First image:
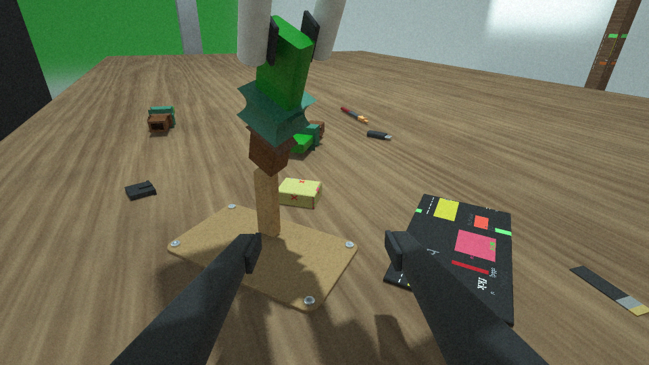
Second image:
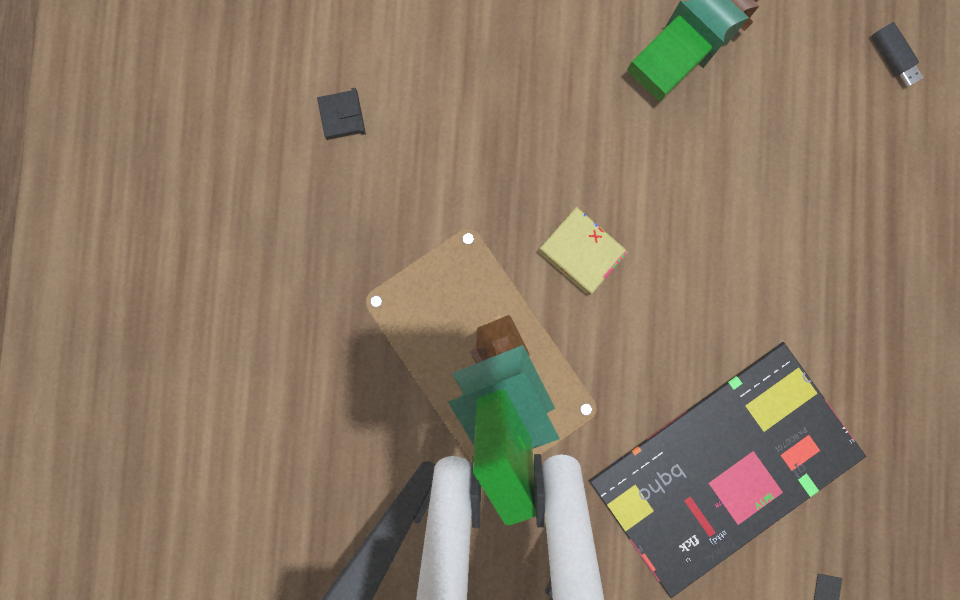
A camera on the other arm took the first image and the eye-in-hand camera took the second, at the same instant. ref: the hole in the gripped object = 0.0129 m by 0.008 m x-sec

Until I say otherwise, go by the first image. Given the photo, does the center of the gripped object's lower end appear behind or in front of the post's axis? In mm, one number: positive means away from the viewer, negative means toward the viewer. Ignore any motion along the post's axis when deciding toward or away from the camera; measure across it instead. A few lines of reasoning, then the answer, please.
Leading end at (267, 161), post at (265, 168)
Gap along the axis ≈ 5.3 mm
Pushed straight on, it lands at (268, 170)
Its miss has a component of 1.8 px toward the viewer
Scale that way ≈ 0.72 px/mm
Offset = 1.8 / 0.72 = 2.5 mm
=> -2.5
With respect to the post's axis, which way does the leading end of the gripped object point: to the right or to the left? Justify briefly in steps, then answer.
Leading end at (267, 161)
50 mm back along its center line: (278, 91)
If it were straight, that would be at (262, 68)
The difference has a component of 14.0 px to the right
At about 2.16 px/mm, that's 14.0 / 2.16 = 6.5 mm
Its rear end leans asin(6.5 / 50) = 7° that way, so its leading end points to the left
=> left
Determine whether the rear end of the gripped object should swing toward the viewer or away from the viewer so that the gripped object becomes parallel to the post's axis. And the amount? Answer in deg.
away, 29°
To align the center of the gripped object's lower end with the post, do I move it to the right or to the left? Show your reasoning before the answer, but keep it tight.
Leading end at (267, 161), post at (265, 168)
Gap along the axis ≈ 5.3 mm
Pushed straight on, it lands at (268, 170)
Its miss has a component of 2.9 px to the right
Scale that way ≈ 1.76 px/mm
Offset = 2.9 / 1.76 = 1.6 mm
=> left
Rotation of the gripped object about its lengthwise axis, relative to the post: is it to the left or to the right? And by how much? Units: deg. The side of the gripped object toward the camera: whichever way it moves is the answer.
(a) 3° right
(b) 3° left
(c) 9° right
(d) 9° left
d
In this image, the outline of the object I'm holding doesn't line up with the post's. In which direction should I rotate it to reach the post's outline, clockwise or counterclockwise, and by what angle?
Counterclockwise, 9°.
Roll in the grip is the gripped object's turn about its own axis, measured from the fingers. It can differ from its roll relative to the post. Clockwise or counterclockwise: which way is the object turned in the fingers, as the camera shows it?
counterclockwise
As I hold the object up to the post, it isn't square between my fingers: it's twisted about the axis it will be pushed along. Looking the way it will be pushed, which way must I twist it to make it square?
Clockwise
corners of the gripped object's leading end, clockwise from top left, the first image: (247, 157), (265, 146), (287, 165), (270, 177)
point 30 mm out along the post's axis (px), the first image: (262, 117)
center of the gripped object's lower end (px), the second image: (503, 341)
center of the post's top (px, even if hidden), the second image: (500, 333)
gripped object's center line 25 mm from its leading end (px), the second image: (503, 378)
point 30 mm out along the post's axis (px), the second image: (503, 332)
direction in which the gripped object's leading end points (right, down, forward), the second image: [0.02, -0.44, 0.90]
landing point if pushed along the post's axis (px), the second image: (502, 341)
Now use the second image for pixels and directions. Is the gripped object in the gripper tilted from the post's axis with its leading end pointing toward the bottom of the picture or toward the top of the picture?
up
